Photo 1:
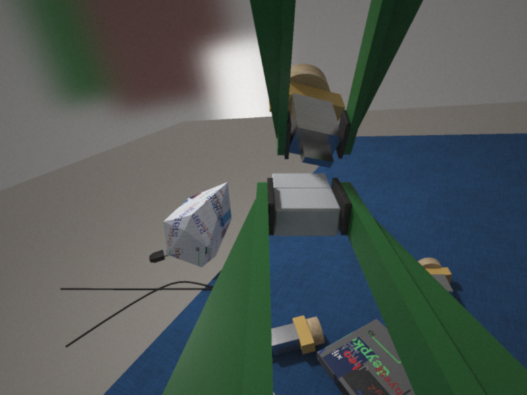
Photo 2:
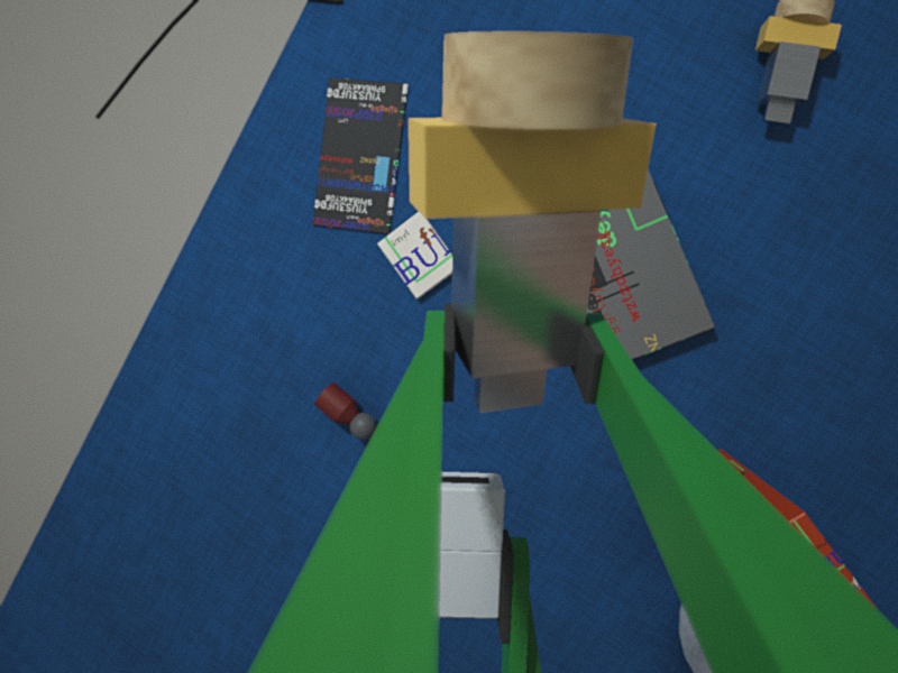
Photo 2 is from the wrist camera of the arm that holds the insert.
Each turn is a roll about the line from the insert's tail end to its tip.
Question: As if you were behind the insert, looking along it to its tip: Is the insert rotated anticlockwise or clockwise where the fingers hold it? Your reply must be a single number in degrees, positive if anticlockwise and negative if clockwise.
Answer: 15
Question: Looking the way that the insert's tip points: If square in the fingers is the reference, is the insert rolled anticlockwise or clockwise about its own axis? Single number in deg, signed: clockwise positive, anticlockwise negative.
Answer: -15
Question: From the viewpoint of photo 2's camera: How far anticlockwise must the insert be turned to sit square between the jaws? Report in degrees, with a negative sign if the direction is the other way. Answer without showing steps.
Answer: -15
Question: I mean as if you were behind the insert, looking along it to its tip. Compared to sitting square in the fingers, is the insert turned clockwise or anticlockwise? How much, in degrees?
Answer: 15° anticlockwise
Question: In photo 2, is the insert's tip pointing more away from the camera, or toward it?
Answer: away
